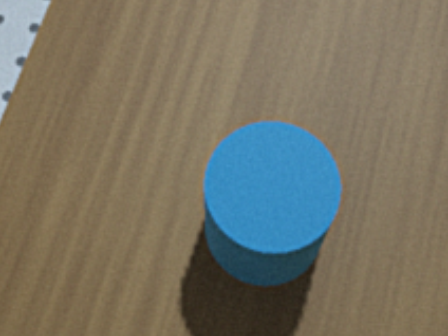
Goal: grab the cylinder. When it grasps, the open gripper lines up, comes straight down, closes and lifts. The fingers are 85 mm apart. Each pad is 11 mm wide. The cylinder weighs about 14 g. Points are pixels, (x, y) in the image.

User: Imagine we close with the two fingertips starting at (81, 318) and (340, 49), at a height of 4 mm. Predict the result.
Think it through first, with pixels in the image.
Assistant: Way in: clear.
The fingers overlap it by 26 mm from their tips.
They meet a corner or a slope.
That's too steep for friction to hold.
Answer: It slips out as the fingers close.
